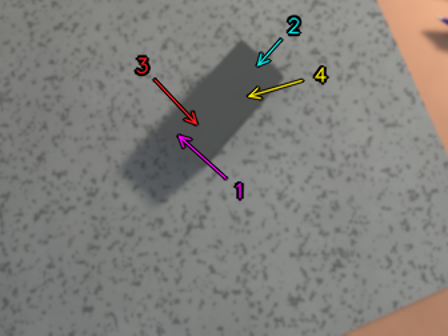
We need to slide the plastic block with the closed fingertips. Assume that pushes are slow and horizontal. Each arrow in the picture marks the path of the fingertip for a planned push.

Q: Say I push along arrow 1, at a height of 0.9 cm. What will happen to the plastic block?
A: It slides, and turns clockwise by about 30° (seen from above).
